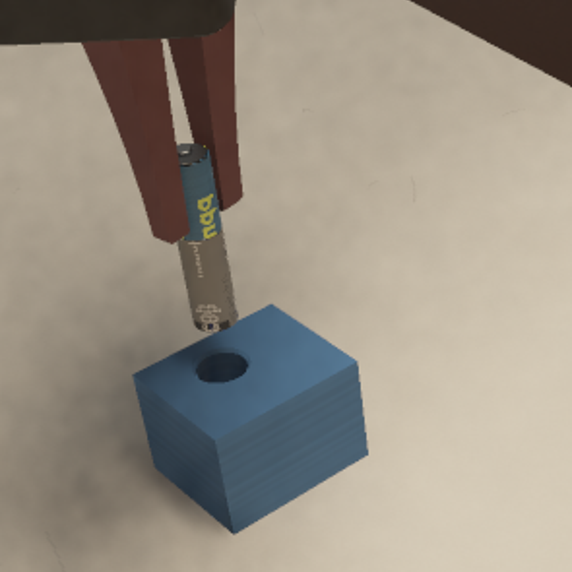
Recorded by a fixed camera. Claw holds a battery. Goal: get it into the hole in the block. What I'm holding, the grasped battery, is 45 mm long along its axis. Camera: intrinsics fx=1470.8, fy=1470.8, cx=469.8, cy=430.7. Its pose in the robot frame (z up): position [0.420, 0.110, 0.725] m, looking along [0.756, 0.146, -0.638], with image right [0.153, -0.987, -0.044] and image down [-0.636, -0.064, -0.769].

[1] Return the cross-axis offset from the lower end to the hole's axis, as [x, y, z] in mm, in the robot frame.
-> [-0.6, 0.5, 0.0]
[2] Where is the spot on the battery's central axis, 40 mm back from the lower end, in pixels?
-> (187, 170)
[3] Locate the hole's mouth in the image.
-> (221, 365)
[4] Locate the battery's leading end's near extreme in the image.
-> (218, 332)
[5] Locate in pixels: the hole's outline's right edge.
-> (247, 360)
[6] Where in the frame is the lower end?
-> (216, 320)
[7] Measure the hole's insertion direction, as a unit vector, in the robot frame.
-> [0.00, 0.00, -1.00]
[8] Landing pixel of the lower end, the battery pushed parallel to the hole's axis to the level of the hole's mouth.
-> (224, 363)
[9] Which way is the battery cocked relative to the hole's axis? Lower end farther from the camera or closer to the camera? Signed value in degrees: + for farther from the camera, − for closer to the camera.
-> 0
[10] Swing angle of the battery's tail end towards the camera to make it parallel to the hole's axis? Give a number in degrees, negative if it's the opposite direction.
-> 0
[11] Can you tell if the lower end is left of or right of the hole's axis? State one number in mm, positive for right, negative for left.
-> 0.7
